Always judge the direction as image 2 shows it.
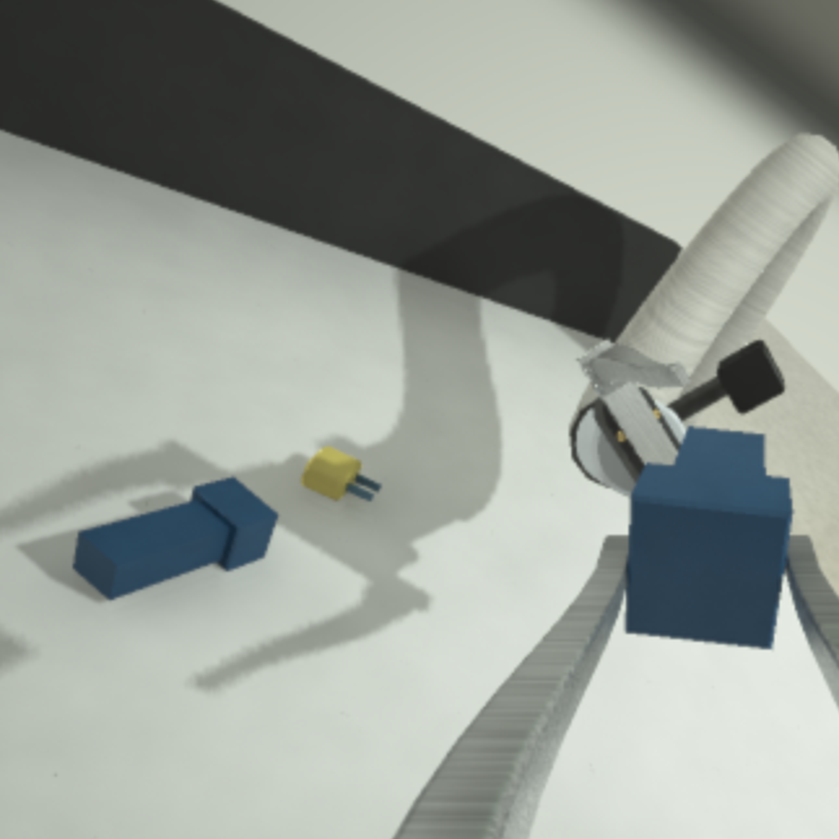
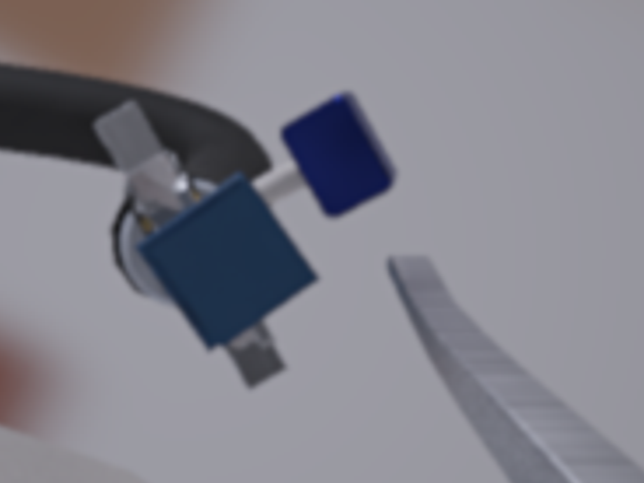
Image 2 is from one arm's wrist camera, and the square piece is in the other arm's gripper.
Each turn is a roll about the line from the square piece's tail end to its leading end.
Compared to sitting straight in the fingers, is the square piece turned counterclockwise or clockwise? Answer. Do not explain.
counterclockwise
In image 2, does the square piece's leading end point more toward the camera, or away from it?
toward
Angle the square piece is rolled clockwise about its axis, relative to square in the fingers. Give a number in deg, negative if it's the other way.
-5
